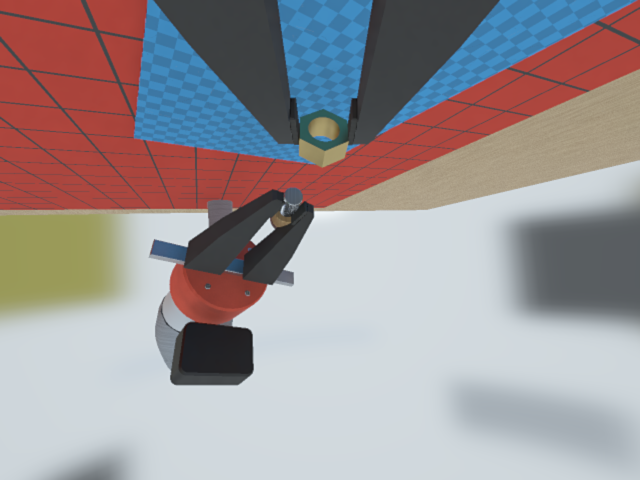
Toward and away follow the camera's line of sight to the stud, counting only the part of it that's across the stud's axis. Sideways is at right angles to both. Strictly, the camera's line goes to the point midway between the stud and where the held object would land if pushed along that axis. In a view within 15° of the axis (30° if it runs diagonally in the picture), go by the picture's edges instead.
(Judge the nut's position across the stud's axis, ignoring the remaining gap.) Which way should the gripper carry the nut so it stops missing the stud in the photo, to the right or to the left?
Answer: It should carry it to the left.

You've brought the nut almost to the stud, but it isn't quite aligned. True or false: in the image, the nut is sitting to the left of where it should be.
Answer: False

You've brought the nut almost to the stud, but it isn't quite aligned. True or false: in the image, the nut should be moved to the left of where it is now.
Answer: True

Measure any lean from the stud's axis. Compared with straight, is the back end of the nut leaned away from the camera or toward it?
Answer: Away from the camera

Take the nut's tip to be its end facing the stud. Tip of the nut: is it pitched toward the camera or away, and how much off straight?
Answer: Toward, 9°

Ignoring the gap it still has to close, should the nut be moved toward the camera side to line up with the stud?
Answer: Yes

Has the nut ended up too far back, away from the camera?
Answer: Yes

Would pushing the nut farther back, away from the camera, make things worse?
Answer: Yes

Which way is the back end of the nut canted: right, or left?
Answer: It's canted left.
